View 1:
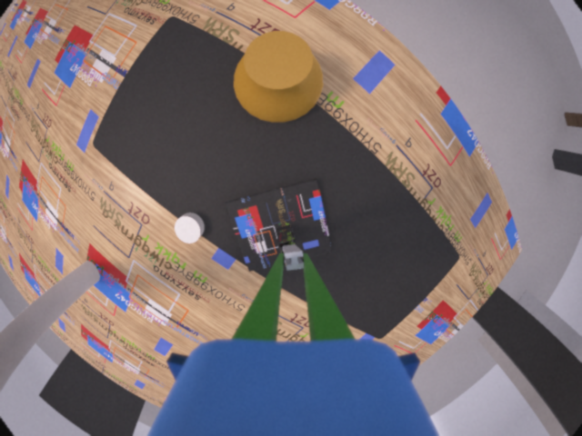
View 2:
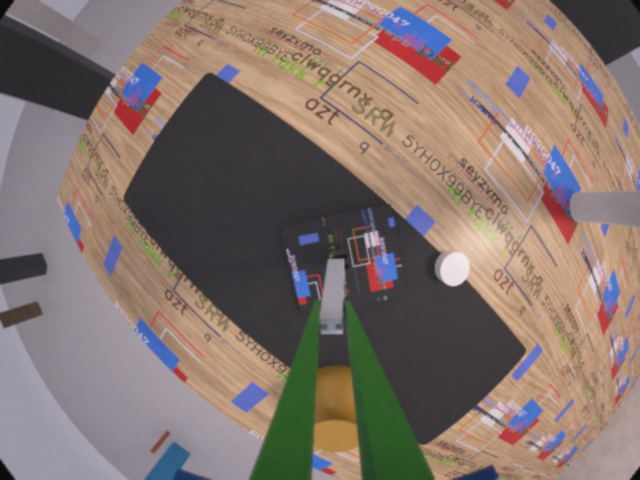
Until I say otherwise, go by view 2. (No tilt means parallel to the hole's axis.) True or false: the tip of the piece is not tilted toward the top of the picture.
False
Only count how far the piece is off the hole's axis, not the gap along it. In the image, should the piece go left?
No
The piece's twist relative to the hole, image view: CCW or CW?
CW
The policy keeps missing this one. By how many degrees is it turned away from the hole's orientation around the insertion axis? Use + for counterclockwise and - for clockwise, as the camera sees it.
-8°
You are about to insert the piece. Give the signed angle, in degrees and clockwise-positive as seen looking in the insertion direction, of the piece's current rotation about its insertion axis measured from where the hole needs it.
+8°
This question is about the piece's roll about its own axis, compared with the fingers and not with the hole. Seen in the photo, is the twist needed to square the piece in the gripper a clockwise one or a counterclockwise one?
It's a clockwise twist.
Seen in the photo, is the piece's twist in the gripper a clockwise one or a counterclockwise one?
It's a counterclockwise twist.
